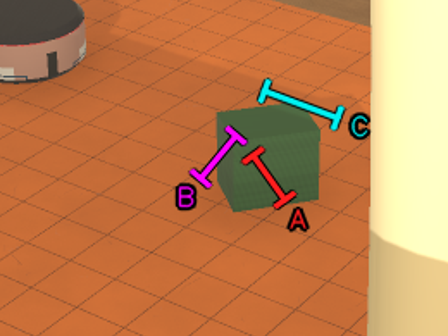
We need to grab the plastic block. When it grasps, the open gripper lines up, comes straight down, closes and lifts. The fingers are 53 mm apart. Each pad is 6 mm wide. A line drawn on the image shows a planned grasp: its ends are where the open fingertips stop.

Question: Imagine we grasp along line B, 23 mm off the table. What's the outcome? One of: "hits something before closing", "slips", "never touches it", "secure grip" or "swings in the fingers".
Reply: slips
